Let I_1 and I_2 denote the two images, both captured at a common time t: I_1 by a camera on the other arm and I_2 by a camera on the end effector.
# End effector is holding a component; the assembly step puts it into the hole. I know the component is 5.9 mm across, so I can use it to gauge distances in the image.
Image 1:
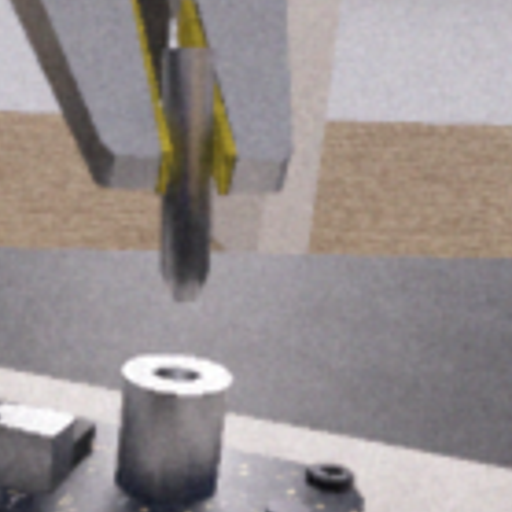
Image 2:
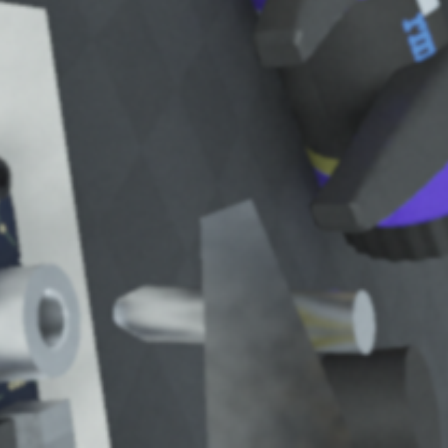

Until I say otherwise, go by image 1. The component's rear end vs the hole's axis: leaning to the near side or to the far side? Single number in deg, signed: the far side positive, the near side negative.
6

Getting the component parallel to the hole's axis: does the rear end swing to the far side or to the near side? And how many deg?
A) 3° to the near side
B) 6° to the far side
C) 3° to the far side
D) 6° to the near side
D

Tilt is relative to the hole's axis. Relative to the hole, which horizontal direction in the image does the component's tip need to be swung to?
Left

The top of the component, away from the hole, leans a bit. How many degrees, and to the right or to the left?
5° to the left

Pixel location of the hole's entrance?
[176, 373]

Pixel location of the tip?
[184, 299]

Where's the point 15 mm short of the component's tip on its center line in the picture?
[186, 173]

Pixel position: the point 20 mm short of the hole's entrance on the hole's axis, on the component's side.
[193, 213]

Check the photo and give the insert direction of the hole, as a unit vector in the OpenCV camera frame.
[-0.03, 0.93, 0.37]

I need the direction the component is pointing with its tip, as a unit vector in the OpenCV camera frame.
[0.03, 0.97, 0.26]

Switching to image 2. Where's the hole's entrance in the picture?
[53, 319]

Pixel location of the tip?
[120, 311]

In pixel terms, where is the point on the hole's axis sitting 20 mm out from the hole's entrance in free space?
[201, 303]

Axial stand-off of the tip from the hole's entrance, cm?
0.9 cm

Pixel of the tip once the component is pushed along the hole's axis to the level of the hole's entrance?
[53, 319]

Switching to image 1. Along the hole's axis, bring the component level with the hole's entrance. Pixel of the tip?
[176, 373]
